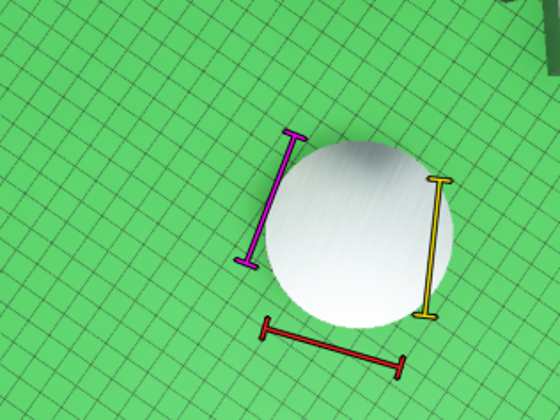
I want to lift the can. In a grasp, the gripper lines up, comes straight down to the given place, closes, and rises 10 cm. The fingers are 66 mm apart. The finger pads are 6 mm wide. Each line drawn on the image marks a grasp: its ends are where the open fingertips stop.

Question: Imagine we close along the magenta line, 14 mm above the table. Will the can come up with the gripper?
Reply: No.
